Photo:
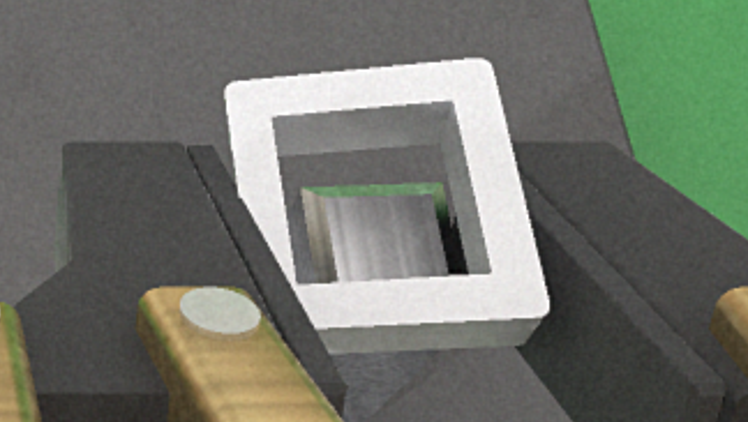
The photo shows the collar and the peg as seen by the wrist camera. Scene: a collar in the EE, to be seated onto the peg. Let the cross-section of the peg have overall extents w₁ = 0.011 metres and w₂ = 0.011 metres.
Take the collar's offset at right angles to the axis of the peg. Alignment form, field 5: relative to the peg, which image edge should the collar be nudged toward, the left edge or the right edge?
Right edge

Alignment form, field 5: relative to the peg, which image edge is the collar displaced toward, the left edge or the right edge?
Left edge

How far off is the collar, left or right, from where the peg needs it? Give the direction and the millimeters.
2 mm left

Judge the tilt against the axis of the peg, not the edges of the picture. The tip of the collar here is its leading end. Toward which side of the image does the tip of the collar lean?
Right
